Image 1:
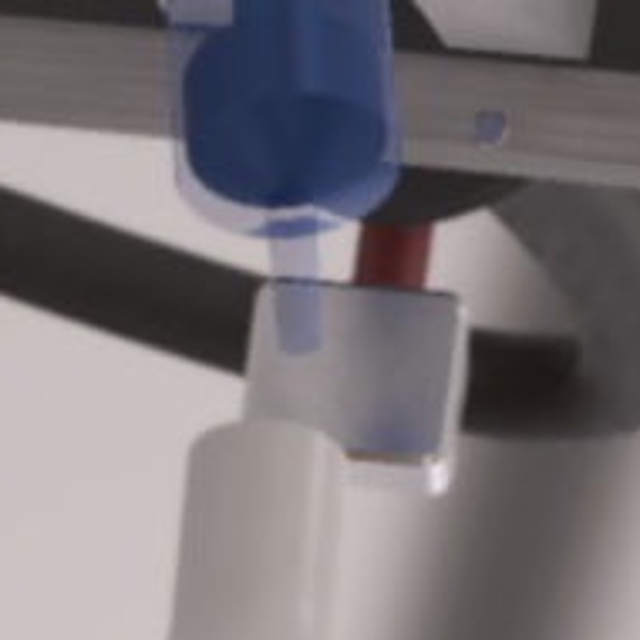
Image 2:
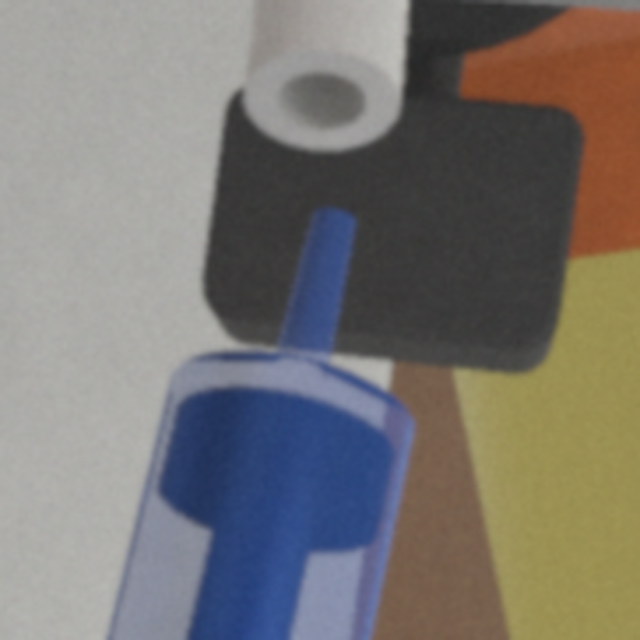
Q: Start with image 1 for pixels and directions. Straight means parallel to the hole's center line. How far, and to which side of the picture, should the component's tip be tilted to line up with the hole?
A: 8° to the left

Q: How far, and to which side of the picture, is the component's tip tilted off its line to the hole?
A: 8° to the right

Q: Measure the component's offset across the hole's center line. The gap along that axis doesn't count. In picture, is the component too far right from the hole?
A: Yes

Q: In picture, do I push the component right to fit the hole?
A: No

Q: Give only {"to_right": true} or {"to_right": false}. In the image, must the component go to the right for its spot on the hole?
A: {"to_right": false}

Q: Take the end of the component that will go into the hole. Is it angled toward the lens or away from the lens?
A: Away from the lens

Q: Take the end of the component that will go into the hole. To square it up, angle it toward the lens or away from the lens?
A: Toward the lens

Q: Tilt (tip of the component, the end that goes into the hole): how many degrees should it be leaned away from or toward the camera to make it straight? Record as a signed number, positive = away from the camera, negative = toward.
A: -3°
